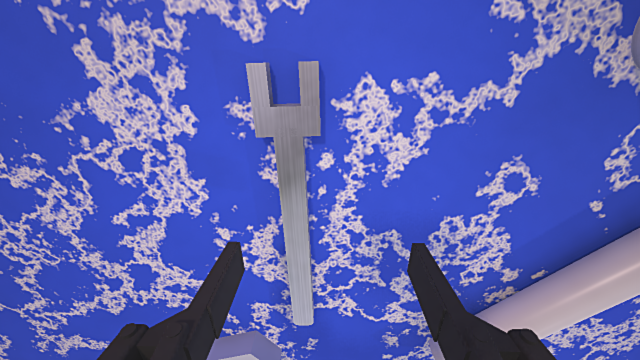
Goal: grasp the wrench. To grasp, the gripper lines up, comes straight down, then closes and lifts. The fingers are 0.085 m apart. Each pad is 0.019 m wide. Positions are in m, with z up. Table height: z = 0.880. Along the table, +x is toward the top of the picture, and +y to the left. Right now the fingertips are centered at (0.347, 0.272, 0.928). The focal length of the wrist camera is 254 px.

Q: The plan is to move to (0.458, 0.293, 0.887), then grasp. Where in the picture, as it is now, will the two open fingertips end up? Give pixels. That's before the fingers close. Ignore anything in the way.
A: (193, 14) and (372, 12)

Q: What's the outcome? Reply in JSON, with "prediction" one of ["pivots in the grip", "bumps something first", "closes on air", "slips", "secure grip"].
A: {"prediction": "closes on air"}

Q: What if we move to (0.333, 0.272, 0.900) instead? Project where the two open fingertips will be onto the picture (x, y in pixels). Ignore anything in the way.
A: (258, 242) and (391, 242)

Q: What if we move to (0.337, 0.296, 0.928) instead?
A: (201, 270) and (360, 271)
